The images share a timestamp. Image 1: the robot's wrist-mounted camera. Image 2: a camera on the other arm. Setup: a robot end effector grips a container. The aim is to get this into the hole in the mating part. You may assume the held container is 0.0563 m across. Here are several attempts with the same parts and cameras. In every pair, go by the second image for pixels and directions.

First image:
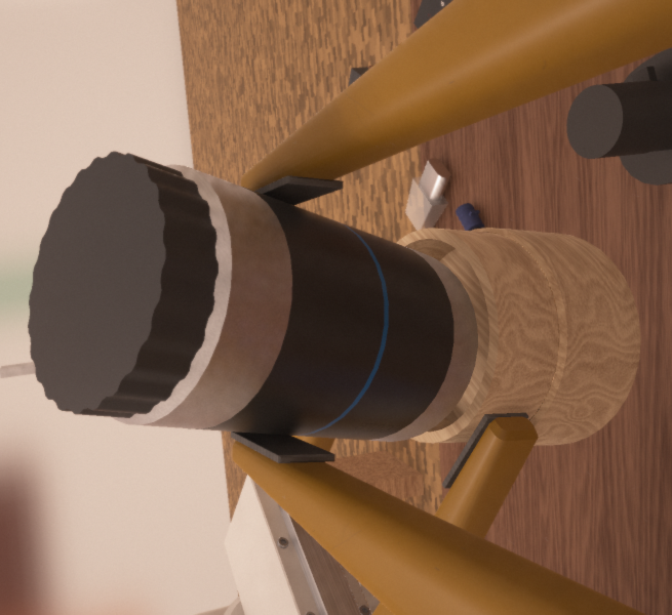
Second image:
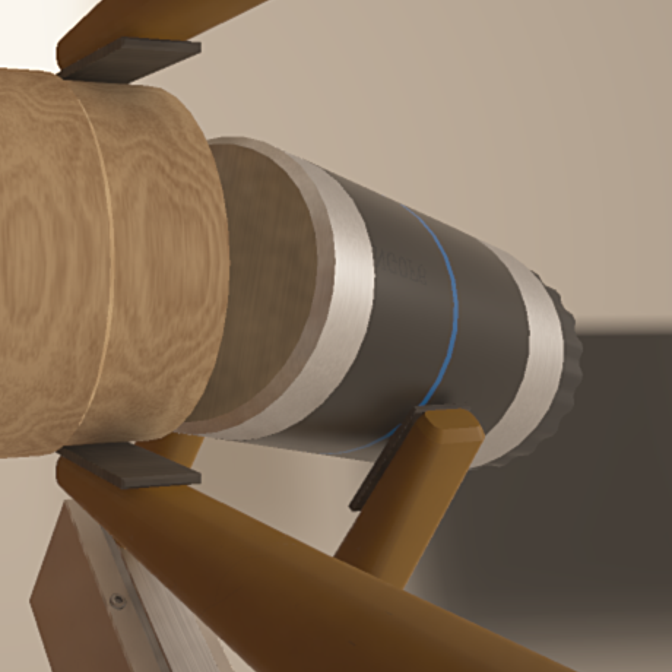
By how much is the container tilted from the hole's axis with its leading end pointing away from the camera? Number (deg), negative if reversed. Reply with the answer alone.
-19
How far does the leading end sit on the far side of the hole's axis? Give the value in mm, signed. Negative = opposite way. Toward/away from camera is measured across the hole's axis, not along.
-1.5
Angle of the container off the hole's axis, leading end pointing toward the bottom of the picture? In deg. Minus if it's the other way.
-12
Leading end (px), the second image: [191, 280]

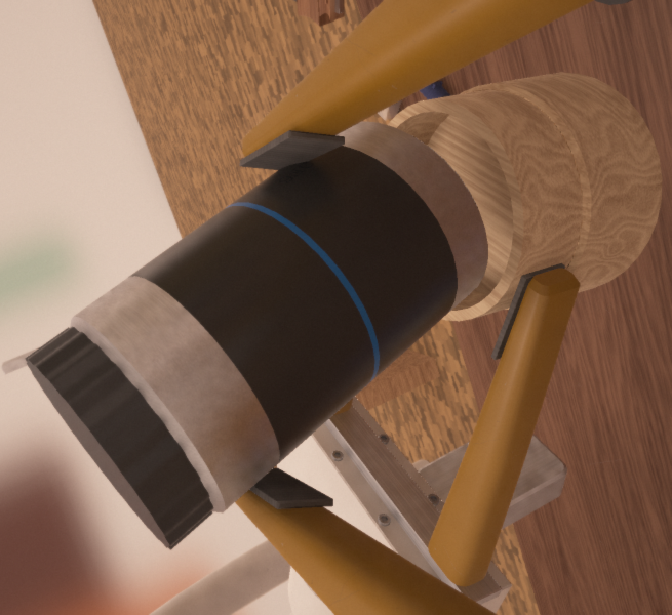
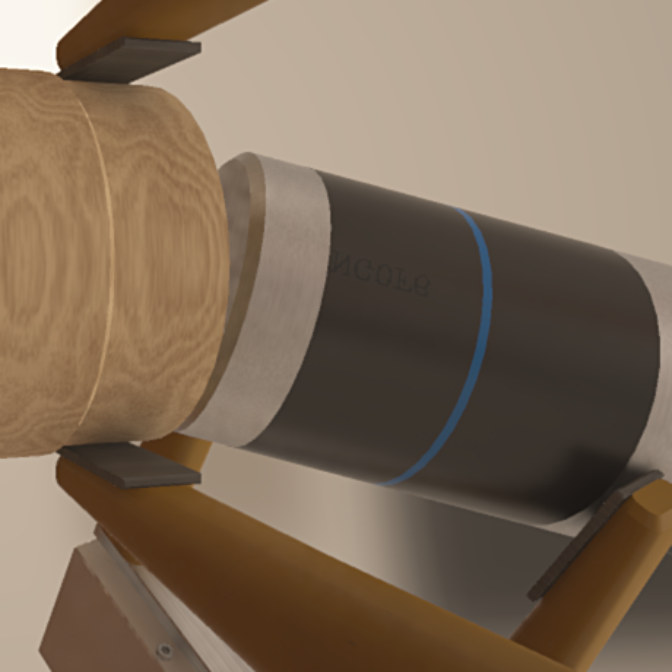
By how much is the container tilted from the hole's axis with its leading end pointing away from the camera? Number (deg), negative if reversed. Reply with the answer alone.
16
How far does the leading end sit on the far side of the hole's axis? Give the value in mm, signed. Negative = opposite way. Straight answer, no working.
7.1
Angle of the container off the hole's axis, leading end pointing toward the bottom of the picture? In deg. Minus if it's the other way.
-15
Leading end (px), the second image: [196, 288]

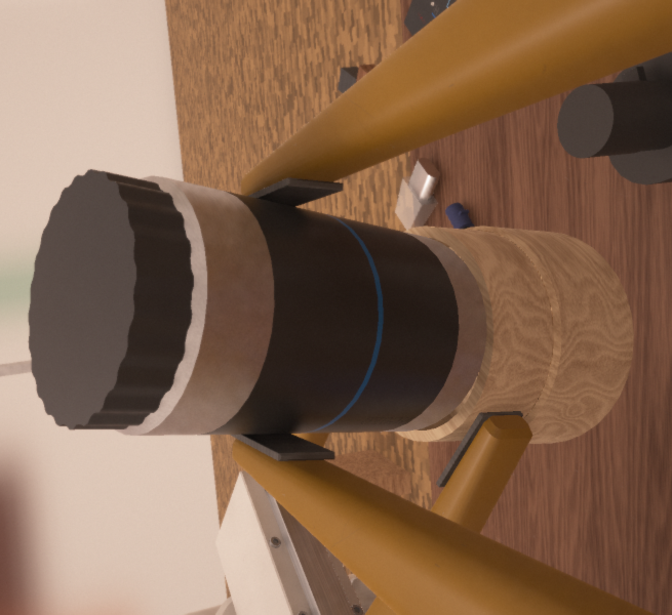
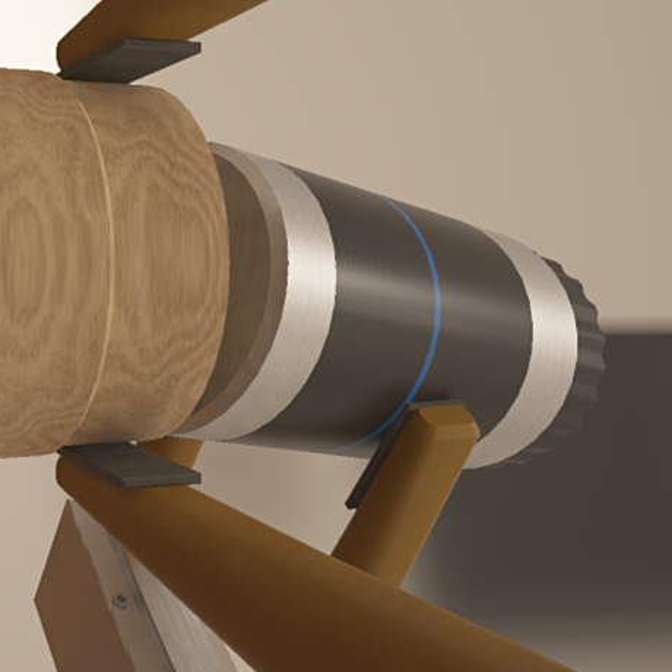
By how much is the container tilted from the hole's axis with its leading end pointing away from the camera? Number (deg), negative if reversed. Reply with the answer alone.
-12
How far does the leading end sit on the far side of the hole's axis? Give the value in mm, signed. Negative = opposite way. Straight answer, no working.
3.3
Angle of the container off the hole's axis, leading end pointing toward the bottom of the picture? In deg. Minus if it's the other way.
-10
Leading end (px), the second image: [164, 284]

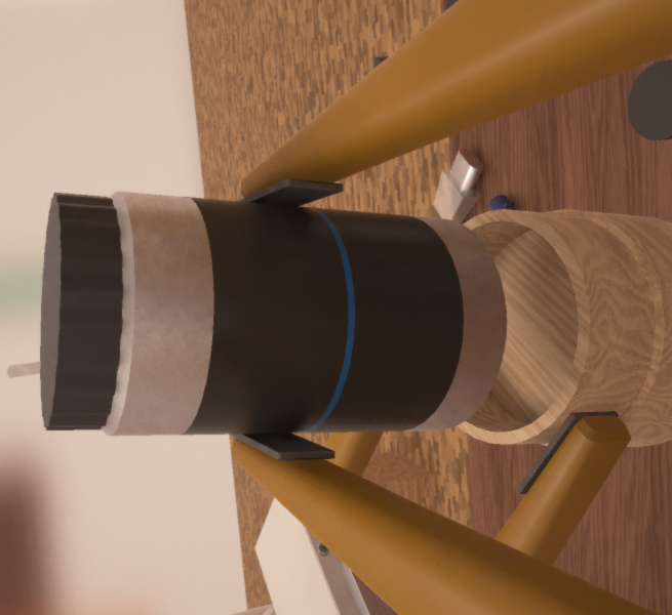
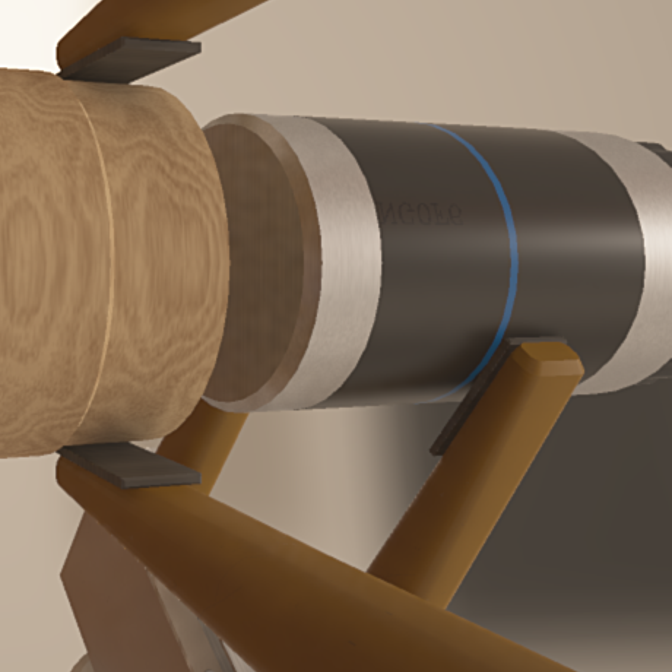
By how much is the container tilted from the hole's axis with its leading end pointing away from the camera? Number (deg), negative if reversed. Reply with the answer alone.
0
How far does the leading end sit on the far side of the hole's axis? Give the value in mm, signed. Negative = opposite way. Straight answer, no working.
0.0
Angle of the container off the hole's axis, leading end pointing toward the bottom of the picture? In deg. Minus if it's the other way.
0
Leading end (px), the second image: [216, 262]

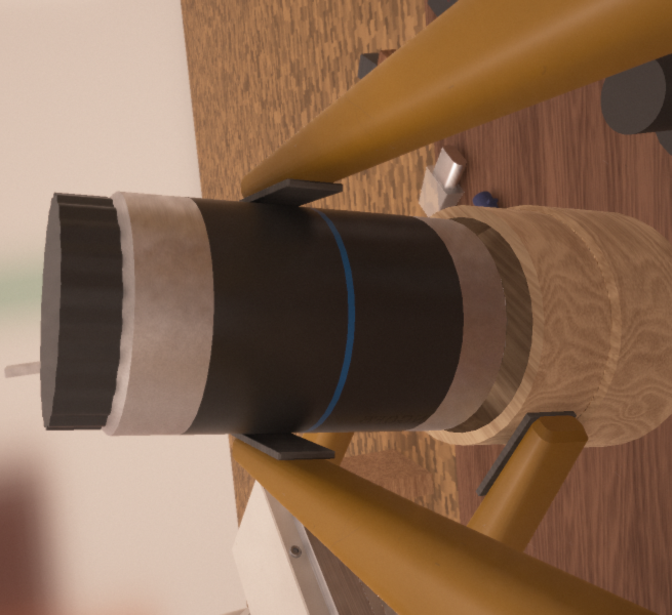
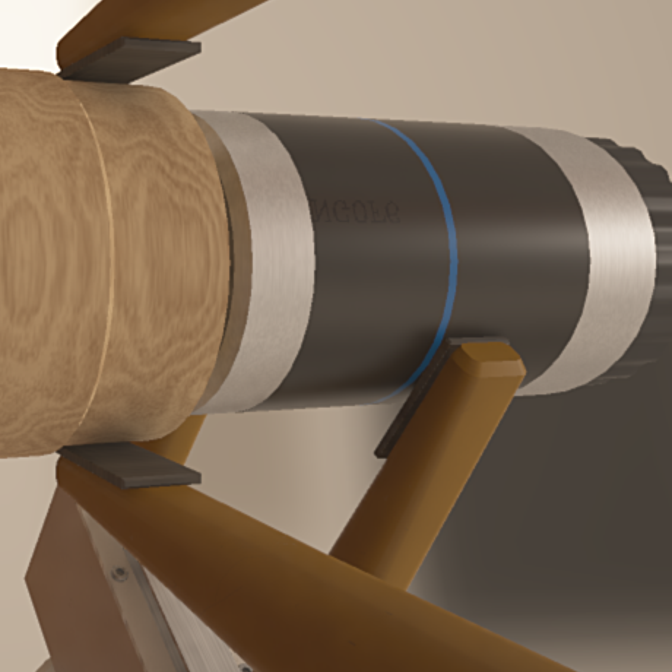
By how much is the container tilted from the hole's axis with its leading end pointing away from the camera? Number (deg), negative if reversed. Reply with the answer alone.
0
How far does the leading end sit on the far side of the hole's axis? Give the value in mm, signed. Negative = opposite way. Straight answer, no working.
-0.1
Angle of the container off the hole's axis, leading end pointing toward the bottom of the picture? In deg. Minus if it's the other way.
0
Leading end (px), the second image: [154, 262]
